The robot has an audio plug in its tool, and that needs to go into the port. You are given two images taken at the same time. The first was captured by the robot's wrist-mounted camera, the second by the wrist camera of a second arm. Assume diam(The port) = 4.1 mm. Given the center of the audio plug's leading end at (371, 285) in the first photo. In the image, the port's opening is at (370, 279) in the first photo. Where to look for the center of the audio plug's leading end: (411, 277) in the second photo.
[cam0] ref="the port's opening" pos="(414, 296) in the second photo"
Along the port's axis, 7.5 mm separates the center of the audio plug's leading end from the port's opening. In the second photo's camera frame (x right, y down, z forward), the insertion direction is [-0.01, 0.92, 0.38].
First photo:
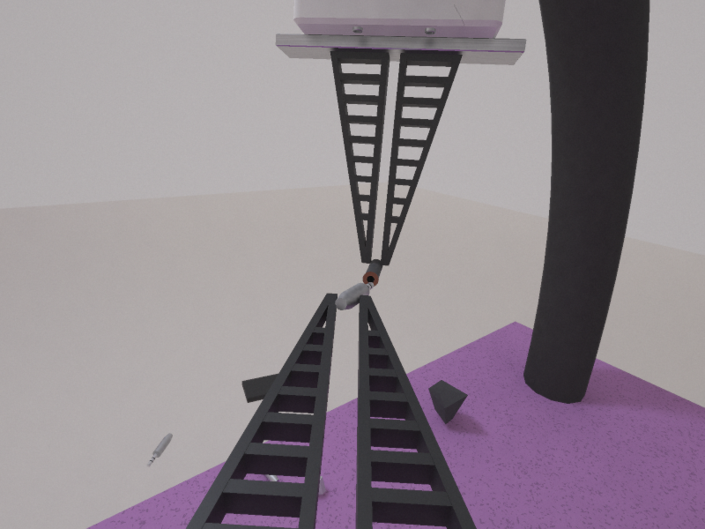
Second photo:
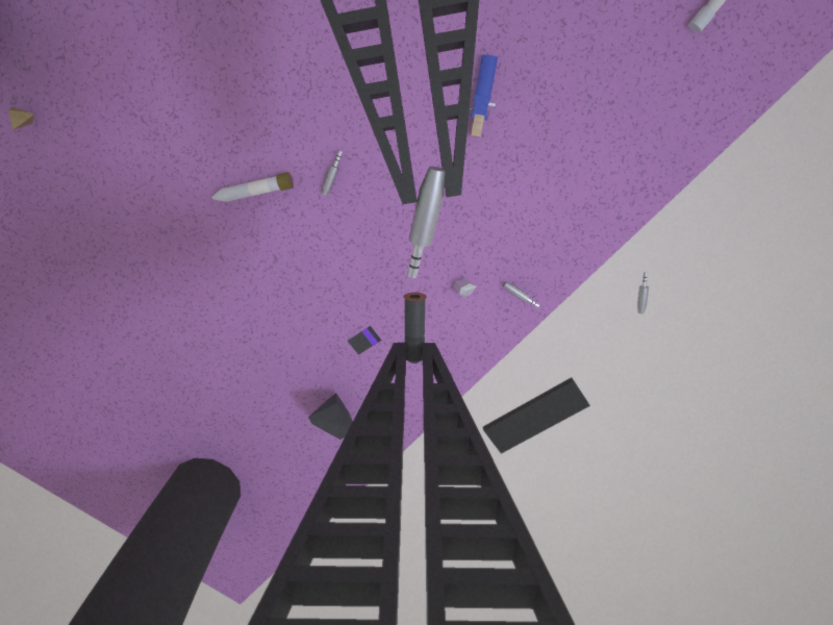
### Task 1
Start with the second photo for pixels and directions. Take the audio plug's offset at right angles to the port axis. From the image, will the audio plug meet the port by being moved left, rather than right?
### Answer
No
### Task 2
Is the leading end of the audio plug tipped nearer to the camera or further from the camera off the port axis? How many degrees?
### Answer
7 deg further
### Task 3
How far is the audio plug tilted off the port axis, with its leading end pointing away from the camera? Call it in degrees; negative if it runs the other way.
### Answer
7
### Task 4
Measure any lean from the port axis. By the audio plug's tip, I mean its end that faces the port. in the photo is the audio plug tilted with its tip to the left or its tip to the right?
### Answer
left
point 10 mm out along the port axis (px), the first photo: (367, 286)
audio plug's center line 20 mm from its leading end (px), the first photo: (357, 293)
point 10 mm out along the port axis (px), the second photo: (415, 270)
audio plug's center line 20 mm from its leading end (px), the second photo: (423, 225)
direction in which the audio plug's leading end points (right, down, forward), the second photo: [-0.20, 0.85, 0.48]
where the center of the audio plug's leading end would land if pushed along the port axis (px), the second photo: (411, 296)
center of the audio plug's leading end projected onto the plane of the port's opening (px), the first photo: (372, 280)
